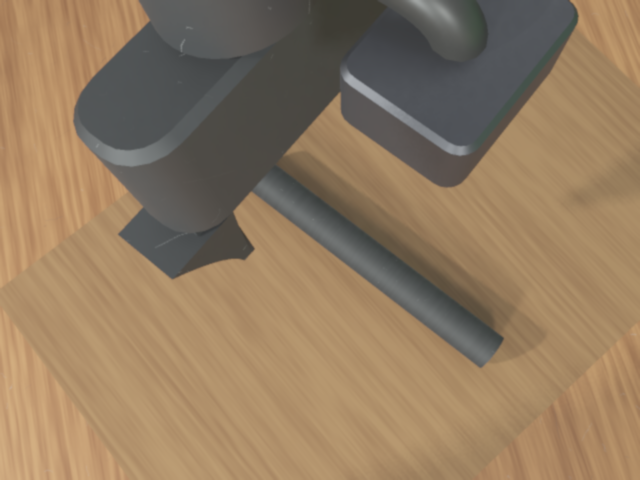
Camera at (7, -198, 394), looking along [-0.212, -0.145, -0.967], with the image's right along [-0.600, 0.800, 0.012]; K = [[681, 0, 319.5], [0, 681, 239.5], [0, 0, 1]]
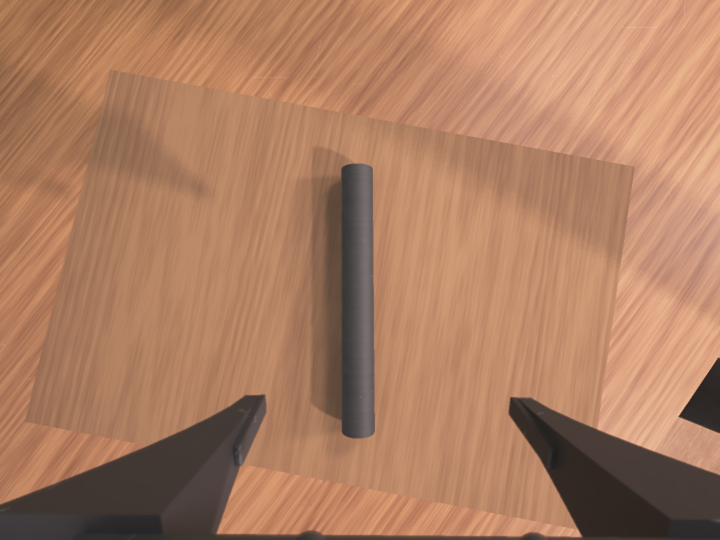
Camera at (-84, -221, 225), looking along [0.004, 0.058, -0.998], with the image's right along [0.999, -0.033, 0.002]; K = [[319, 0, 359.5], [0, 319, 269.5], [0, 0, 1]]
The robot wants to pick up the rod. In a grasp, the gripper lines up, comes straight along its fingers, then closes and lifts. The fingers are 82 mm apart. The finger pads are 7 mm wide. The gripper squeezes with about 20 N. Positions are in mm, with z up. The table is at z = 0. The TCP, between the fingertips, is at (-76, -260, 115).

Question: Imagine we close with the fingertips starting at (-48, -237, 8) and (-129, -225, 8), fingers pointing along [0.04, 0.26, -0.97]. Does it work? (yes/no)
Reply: yes
